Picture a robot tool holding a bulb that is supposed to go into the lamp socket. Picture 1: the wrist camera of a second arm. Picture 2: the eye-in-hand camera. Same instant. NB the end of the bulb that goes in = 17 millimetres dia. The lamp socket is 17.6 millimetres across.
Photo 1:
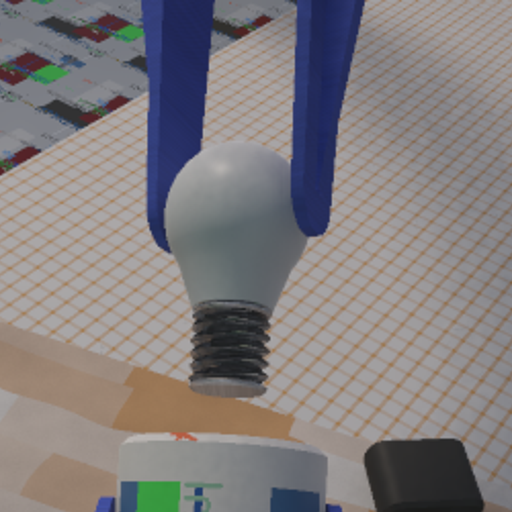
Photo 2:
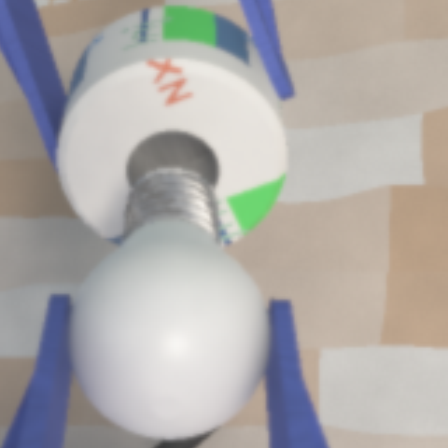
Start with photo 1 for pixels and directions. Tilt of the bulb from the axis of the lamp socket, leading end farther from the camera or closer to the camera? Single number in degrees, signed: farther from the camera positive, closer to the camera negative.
0

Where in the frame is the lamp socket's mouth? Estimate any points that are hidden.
x=224, y=446

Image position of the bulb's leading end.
x=227, y=391

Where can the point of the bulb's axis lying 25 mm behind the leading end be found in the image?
x=234, y=273

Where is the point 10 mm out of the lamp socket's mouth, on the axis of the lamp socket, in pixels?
x=227, y=398

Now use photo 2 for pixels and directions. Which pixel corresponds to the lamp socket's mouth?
x=172, y=171

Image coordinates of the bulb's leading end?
x=172, y=205

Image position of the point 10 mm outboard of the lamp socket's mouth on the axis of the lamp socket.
x=172, y=201

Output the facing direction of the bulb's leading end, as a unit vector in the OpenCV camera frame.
[0.04, -0.62, 0.78]

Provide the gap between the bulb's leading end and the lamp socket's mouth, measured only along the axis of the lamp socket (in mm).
11.5

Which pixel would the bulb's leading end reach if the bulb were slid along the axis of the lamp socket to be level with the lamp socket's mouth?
x=173, y=171

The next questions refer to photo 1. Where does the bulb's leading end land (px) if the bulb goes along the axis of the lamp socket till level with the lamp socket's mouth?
x=224, y=446
